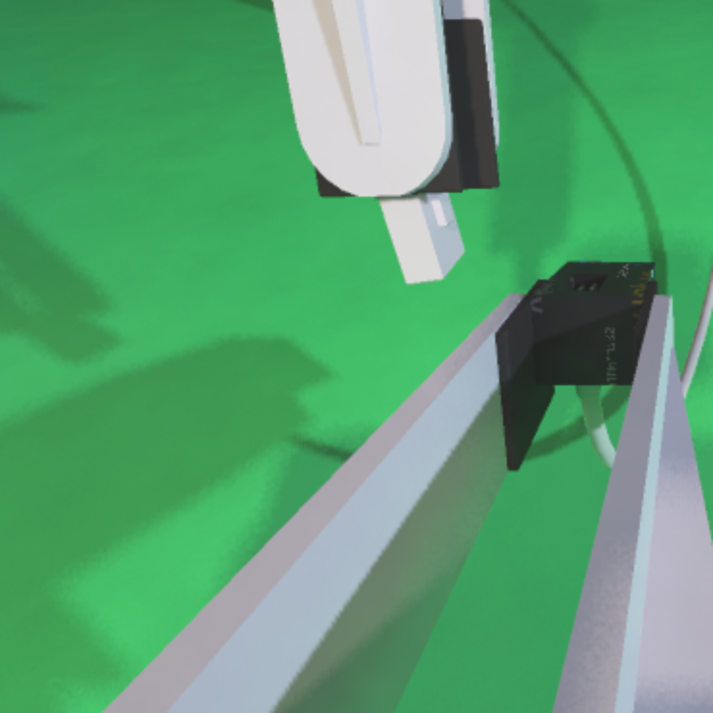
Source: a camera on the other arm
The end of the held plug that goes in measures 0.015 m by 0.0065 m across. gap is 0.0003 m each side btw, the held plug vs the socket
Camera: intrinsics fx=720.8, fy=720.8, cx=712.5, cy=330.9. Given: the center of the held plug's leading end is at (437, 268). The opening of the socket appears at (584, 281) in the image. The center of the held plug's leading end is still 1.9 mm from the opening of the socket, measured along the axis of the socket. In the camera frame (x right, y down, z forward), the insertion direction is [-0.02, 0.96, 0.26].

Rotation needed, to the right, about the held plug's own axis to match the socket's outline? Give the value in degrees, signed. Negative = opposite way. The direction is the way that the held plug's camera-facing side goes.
-2
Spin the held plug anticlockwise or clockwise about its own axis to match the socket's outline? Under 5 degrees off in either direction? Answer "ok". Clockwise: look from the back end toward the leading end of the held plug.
ok
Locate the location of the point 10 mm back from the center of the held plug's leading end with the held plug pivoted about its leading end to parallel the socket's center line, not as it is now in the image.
(433, 213)
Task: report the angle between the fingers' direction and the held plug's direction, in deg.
13 degrees
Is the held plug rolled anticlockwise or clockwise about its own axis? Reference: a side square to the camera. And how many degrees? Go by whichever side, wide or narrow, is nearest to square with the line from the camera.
Clockwise, 21 degrees
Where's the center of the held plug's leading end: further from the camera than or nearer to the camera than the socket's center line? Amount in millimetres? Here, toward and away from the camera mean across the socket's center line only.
Further, 8.6 mm
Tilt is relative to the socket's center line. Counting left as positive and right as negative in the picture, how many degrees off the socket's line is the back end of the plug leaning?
11°
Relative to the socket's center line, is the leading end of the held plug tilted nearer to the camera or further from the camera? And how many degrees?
Further, 7 degrees
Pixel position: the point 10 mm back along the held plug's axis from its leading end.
(421, 215)
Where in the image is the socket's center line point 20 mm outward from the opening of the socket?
(581, 170)
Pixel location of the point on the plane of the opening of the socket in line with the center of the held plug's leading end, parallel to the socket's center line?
(438, 278)
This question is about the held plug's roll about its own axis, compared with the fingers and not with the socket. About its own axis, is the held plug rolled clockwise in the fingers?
No
